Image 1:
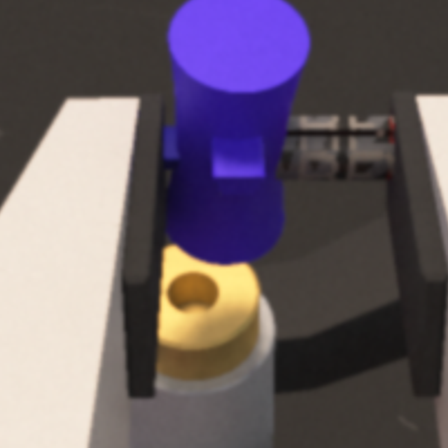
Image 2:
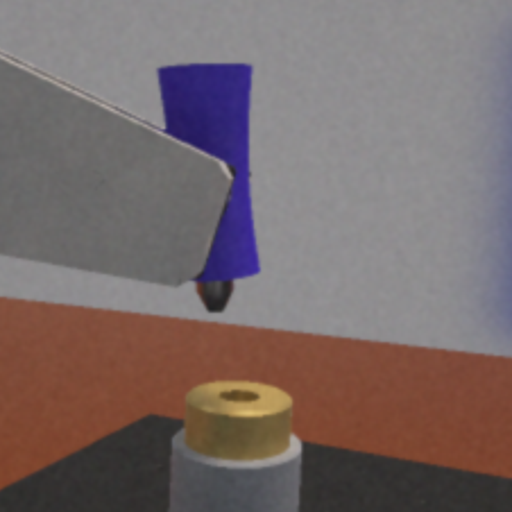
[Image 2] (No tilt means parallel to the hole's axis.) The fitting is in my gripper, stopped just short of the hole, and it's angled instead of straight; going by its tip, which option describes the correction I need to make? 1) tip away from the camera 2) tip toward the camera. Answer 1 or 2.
2

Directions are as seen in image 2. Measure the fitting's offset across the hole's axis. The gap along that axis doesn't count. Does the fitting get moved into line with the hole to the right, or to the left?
right

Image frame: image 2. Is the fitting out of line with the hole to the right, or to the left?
left

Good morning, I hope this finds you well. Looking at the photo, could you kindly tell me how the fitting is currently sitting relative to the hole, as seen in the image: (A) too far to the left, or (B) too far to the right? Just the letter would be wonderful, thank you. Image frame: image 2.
A

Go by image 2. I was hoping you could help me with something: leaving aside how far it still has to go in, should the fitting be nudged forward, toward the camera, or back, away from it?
back

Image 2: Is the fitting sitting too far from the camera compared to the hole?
No

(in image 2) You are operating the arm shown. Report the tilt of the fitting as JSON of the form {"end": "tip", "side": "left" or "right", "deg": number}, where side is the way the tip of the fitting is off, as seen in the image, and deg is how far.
{"end": "tip", "side": "right", "deg": 5}

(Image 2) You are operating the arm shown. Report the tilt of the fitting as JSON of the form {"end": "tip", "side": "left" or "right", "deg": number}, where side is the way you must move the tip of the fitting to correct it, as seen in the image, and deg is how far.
{"end": "tip", "side": "left", "deg": 5}
